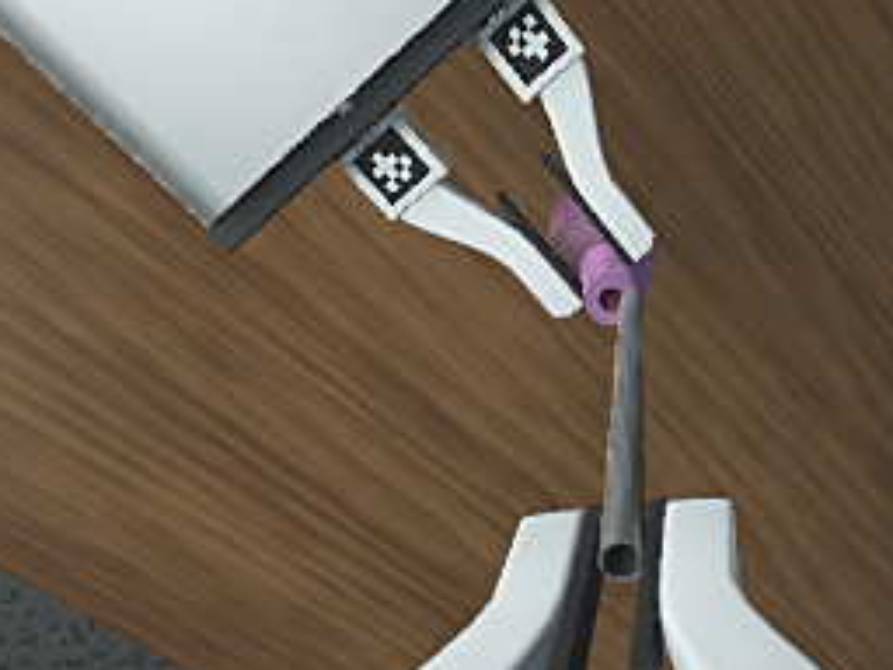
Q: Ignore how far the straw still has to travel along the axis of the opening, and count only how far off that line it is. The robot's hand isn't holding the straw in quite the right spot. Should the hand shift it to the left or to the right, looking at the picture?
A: It should shift it to the left.

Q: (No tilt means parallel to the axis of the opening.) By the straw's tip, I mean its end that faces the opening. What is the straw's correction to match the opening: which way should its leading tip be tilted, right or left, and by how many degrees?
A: Left, 5 degrees

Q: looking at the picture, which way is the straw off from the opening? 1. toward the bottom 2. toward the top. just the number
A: 2
